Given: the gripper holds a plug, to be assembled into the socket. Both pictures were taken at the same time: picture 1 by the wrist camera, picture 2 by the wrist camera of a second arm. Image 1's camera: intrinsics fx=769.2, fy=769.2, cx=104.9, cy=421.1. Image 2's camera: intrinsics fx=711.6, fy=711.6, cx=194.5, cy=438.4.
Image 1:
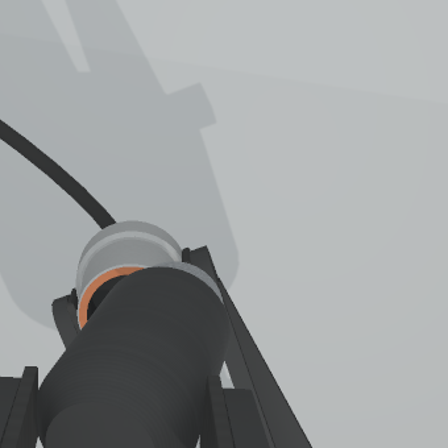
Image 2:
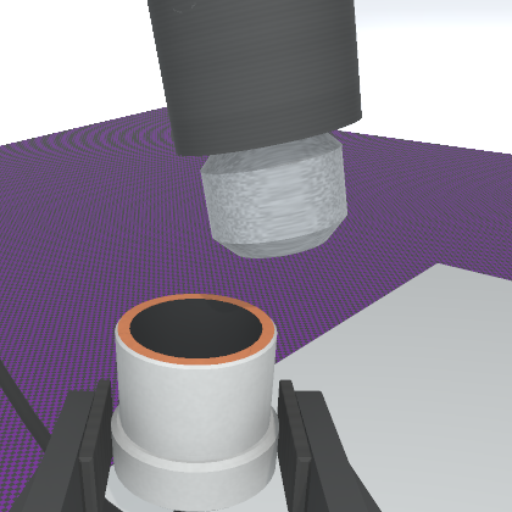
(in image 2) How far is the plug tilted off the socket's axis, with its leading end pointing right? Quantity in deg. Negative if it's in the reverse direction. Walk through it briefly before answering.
Leading end at (281, 243)
20 mm back along its center line: (260, 82)
If it were straight, that would be at (294, 81)
The difference has a component of 33.3 px left
At about 8.27 px/mm, that's 33.3 / 8.27 = 4.0 mm
Its back end leans asin(4.0 / 20) = 12° that way, so its leading end points right
Answer: 12
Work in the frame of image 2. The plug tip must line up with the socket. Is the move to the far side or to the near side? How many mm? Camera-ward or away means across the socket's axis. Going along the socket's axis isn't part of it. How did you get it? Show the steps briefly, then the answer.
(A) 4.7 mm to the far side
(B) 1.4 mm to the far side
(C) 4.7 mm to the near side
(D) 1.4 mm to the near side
Image 2: leading end at (281, 243), socket at (196, 326)
Image 1: leading end at (178, 302), socket at (130, 315)
Let g be the gap along the axis, d the offset away from image 2's camera, and s the offset to the right in image 2
s ≈ 11.2 mm
In image 2 it looks 11.3 mm out along the axis: 0.89 g + 0.45 d - 0.03 s = 11.3
In image 1 it looks -2.9 mm out along the axis: 0.42 g - 0.86 d - 0.3 s = -2.9
Solving: g = 10.7 mm, d = 4.7 mm
Answer: C
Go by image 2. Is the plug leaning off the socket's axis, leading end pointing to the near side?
Yes
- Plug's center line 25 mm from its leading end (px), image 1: (150, 356)
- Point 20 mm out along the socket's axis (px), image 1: (129, 361)
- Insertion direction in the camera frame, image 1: [0.04, -0.54, 0.84]
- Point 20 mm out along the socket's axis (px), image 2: (197, 180)
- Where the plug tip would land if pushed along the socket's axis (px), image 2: (275, 314)
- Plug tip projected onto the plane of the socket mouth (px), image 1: (176, 281)
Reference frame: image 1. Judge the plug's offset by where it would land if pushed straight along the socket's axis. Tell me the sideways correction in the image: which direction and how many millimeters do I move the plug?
Left, 9.6 mm
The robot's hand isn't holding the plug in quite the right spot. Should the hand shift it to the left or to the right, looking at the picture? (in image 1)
It should shift it to the left.
